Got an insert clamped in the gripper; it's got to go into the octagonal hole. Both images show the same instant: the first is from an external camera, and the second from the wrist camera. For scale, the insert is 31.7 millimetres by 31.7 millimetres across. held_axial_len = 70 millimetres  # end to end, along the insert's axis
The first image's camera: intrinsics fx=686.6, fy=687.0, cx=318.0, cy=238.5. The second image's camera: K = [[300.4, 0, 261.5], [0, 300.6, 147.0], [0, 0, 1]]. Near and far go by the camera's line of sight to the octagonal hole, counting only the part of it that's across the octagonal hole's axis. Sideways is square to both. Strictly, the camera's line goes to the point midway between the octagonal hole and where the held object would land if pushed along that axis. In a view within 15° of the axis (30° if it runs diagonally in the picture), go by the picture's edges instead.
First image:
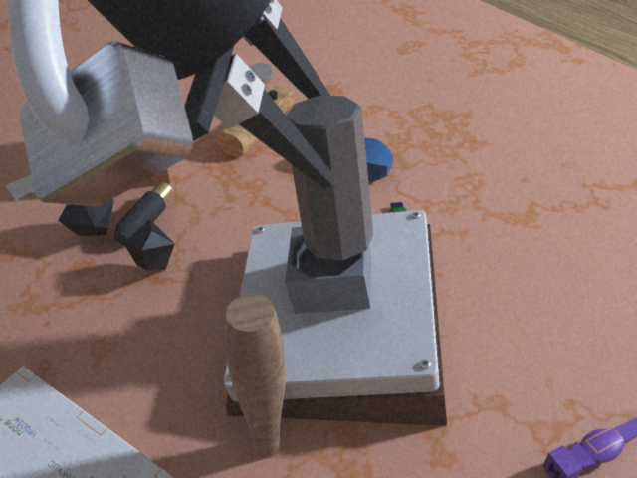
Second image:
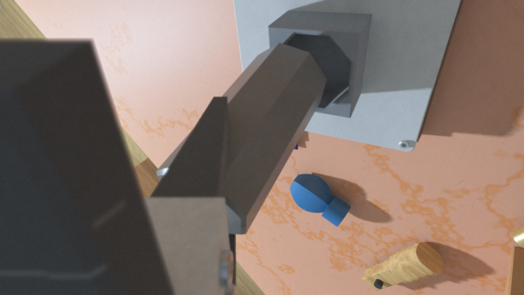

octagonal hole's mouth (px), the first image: (326, 250)
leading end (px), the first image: (339, 241)
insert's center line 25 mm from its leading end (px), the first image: (333, 198)
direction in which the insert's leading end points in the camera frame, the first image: [0.12, 0.81, 0.57]
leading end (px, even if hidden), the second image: (290, 77)
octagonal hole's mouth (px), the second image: (310, 74)
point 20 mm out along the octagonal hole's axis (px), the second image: (294, 95)
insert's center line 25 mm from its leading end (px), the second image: (265, 113)
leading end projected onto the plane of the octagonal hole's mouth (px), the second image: (294, 72)
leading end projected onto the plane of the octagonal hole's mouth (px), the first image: (340, 248)

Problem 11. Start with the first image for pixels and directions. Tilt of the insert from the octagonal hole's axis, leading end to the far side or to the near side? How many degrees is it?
near side, 8°

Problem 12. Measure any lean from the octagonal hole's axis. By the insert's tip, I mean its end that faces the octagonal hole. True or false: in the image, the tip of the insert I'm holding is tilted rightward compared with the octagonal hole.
False

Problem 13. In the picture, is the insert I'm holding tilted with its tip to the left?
Yes

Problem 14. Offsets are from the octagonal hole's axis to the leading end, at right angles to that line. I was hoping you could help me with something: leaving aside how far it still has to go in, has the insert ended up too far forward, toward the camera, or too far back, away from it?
forward

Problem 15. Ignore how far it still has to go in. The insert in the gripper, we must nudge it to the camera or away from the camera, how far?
Away from the camera, 1.3 mm.
